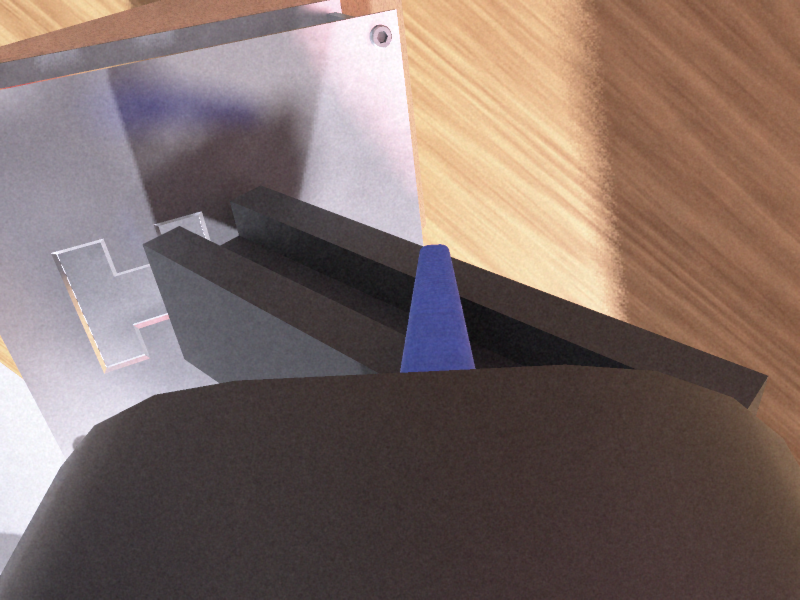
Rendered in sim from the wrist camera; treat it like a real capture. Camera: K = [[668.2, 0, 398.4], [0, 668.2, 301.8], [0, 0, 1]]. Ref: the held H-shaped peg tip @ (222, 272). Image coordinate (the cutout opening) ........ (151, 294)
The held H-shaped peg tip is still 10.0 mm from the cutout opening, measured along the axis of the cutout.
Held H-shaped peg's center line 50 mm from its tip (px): (362, 345)
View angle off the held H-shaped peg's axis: 40°
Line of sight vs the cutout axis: 26°
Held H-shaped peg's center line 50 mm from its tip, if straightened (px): (276, 373)
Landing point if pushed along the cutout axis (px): (214, 257)
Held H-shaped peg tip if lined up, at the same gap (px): (156, 311)
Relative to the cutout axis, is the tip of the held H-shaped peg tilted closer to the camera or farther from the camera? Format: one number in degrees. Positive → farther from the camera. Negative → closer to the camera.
-6
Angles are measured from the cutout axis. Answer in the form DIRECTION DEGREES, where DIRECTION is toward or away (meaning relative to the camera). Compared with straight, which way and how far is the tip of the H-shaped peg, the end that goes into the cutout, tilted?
toward 6
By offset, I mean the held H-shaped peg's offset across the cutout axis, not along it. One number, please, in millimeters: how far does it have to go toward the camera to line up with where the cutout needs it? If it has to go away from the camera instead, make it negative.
-4 mm
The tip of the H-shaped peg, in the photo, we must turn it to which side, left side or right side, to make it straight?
right
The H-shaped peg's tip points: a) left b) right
a
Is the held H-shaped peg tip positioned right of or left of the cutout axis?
Right
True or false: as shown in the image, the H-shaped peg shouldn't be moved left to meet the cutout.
False
